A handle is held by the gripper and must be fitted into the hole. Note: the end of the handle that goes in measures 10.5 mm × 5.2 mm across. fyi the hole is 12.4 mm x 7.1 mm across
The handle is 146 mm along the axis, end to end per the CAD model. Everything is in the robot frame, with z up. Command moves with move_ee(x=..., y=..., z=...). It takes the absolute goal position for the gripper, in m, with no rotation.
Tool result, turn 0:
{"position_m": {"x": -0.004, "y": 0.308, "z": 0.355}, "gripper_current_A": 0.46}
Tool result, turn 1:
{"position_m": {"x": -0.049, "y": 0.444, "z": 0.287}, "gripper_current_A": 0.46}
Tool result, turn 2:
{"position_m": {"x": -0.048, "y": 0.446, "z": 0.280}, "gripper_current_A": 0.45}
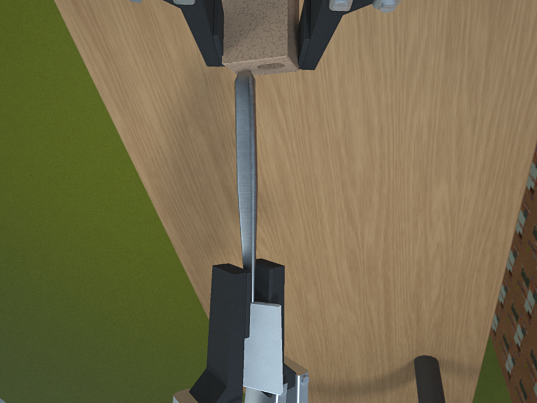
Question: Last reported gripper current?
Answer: 0.45 A

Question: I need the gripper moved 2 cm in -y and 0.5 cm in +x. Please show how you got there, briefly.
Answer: Now at {"x": -0.048, "y": 0.446, "z": 0.280}
Move by {"x": 0.005, "y": -0.020, "z": 0.000}
x: -0.048 + 0.005 = -0.043
y: 0.446 - 0.020 = 0.426
z: 0.280 + 0.000 = 0.280
Answer: move_ee(x=-0.043, y=0.426, z=0.280)

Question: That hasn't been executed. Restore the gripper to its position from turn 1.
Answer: move_ee(x=-0.049, y=0.444, z=0.287)
